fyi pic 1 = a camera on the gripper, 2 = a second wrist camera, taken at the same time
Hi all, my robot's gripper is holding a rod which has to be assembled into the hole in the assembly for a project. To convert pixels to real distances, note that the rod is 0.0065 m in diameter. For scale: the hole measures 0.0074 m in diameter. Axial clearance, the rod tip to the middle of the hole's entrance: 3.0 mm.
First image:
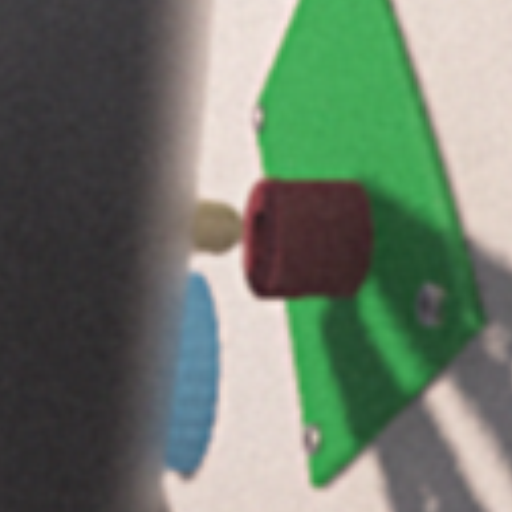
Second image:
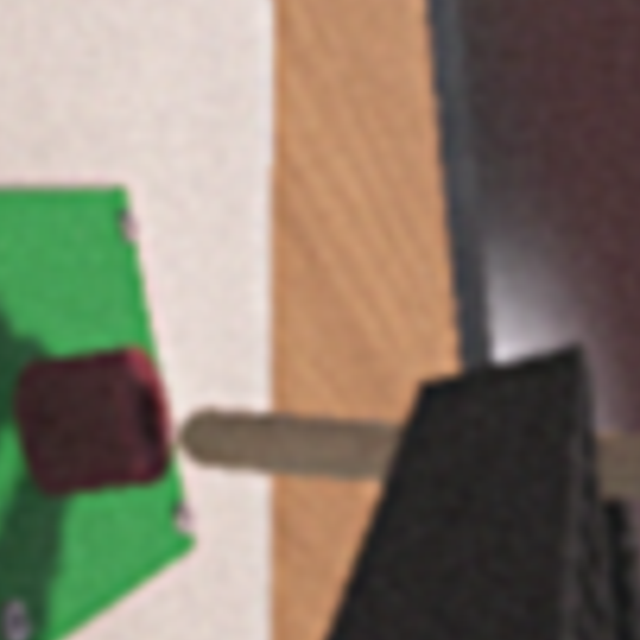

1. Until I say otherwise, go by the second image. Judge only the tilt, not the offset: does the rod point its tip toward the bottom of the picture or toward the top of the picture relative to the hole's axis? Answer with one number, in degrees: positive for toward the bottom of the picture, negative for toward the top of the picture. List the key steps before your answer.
Tip at (179,435)
30 mm back along its center line: (465,457)
If it were straight, that would be at (461,391)
The difference has a component of 65.5 px toward the bottom of the picture
At about 9.94 px/mm, that's 65.5 / 9.94 = 6.6 mm
Its back end leans asin(6.6 / 30) = 13° that way, so its tip points toward the top of the picture
Answer: -13
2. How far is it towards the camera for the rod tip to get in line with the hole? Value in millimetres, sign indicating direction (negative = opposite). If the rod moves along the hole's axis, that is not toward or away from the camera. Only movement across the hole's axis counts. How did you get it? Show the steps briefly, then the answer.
The second image: tip at (179,435), hole at (149,414)
The first image: tip at (240,230), hole at (258,238)
Let g be the gap along the axis, d the offset away from the second image's camera, and s the offset downward in the second image
s ≈ 2.6 mm
In the second image it looks 2.8 mm out along the axis: 0.94 g + 0.35 d = 2.8
In the first image it looks -0.9 mm across the axis (down is positive): -0.9 d - 0.44 s = -0.9
Solving: g = 3.1 mm, d = -0.3 mm
Answer: -0.3
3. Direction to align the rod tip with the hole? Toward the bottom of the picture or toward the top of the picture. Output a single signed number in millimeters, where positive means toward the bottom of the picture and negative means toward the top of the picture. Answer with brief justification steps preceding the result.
Tip at (179,435), hole at (149,414)
Gap along the axis ≈ 3.0 mm
Pushed straight in, it lands at (152,439)
Its miss has a component of 25.0 px toward the bottom of the picture
Scale that way ≈ 9.55 px/mm
Offset = 25.0 / 9.55 = 2.6 mm
Answer: -2.6
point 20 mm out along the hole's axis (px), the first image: (96,235)
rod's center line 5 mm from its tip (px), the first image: (203,226)
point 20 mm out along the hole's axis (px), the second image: (332,386)
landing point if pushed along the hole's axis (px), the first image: (264,230)
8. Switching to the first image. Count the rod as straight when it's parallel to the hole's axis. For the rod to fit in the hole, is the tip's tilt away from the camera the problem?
Yes
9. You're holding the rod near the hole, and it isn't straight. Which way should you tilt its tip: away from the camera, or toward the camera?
toward
